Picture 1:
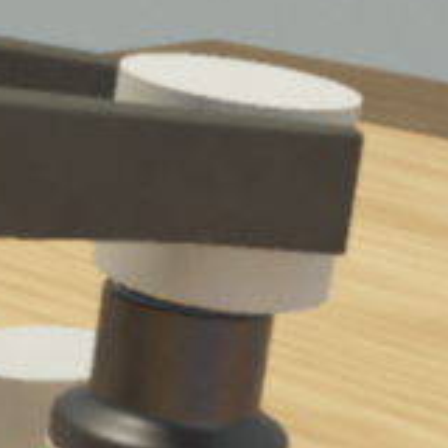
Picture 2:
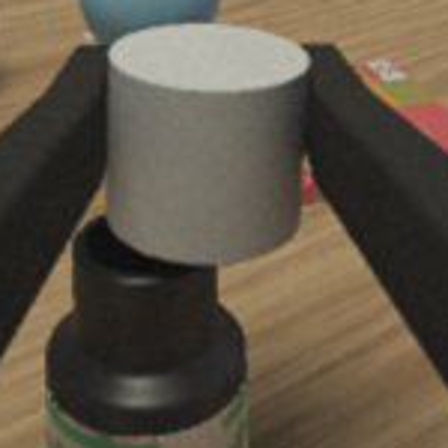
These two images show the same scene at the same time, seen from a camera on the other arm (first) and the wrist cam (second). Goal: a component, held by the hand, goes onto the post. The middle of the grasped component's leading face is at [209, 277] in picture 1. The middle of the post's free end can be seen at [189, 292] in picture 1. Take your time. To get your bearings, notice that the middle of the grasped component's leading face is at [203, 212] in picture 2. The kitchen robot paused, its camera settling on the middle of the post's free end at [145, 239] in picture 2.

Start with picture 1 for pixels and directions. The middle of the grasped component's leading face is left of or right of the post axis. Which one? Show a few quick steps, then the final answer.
Leading end at [209, 277], post at [189, 292]
Gap along the axis ≈ 3.8 mm
Pushed straight on, it lands at [204, 310]
Its miss has a component of 17.8 px right
Scale that way ≈ 8.93 px/mm
Offset = 17.8 / 8.93 = 2.0 mm
=> Right

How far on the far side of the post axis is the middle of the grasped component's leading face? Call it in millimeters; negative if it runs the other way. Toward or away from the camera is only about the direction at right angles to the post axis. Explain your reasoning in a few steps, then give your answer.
Picture 1: leading end at [209, 277], post at [189, 292]
Picture 2: leading end at [203, 212], post at [145, 239]
Let g be the gap along the axis, d the offset away from picture 1's camera, and s the offset to the right in picture 1
s ≈ 2.0 mm
In picture 1 it looks 2.0 mm out along the axis: 0.98 g + 0.22 d = 2.0
In picture 2 it looks 7.9 mm across the axis (right is positive): -0.96 d + 0.29 s = 7.9
Solving: g = 3.8 mm, d = -7.6 mm
=> -7.6
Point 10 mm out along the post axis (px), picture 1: [202, 207]
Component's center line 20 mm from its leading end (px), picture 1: [237, 101]
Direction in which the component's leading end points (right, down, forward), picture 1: [-0.14, 0.97, 0.18]
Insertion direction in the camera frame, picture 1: [-0.13, 0.98, 0.14]
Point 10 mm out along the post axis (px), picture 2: [144, 169]
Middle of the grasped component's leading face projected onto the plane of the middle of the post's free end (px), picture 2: [203, 238]
